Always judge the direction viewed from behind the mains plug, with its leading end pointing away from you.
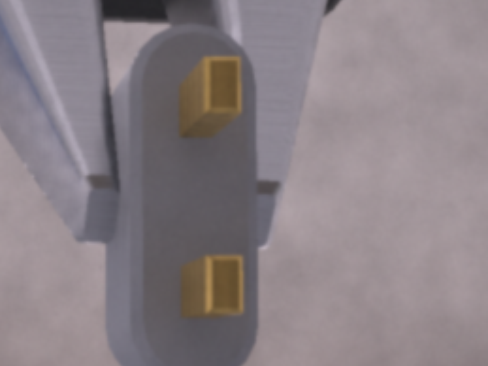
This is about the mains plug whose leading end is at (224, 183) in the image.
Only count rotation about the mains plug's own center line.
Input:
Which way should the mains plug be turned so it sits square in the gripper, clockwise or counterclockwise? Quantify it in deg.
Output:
2° counterclockwise
